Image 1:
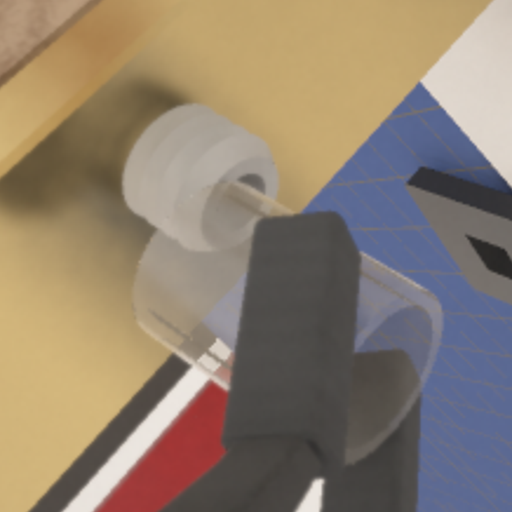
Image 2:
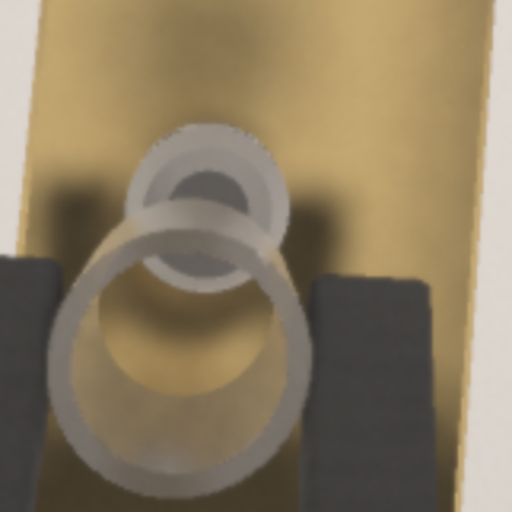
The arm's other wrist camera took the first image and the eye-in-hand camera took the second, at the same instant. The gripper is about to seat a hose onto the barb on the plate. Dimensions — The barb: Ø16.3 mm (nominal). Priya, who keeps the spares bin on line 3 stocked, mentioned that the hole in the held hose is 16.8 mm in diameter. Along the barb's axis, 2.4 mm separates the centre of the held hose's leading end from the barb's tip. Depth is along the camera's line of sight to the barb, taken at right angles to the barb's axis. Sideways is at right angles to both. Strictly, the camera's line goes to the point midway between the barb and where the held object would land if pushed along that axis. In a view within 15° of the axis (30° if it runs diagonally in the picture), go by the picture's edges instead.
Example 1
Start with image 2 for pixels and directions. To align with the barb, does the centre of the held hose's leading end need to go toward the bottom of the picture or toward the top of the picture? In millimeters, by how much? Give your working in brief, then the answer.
Leading end at (186, 305), barb at (207, 212)
Gap along the axis ≈ 2.4 mm
Pushed straight on, it lands at (186, 301)
Its miss has a component of 88.8 px toward the bottom of the picture
Scale that way ≈ 10.38 px/mm
Offset = 88.8 / 10.38 = 8.6 mm
Answer: 8.6 mm up

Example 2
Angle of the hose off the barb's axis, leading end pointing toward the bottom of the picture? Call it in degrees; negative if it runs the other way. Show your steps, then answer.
Leading end at (186, 305)
20 mm back along its center line: (182, 341)
If it were straight, that would be at (182, 346)
The difference has a component of 5.3 px toward the top of the picture
At about 12.27 px/mm, that's 5.3 / 12.27 = 0.4 mm
Its rear end leans asin(0.4 / 20) = 1° that way, so its leading end points toward the bottom of the picture
Answer: 1

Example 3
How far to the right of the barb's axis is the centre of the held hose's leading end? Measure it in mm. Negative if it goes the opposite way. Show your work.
Leading end at (186, 305), barb at (207, 212)
Gap along the axis ≈ 2.4 mm
Pushed straight on, it lands at (186, 301)
Its miss has a component of 19.5 px to the left
Scale that way ≈ 10.26 px/mm
Offset = 19.5 / 10.26 = 1.9 mm
Answer: -1.9
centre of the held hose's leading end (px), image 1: (200, 258)
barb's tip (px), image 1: (241, 203)
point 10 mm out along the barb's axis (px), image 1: (296, 238)
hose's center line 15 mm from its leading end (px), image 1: (289, 316)
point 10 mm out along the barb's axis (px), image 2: (207, 224)
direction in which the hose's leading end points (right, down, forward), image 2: [-0.12, 0.13, 0.99]
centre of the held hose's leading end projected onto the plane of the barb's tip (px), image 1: (187, 249)
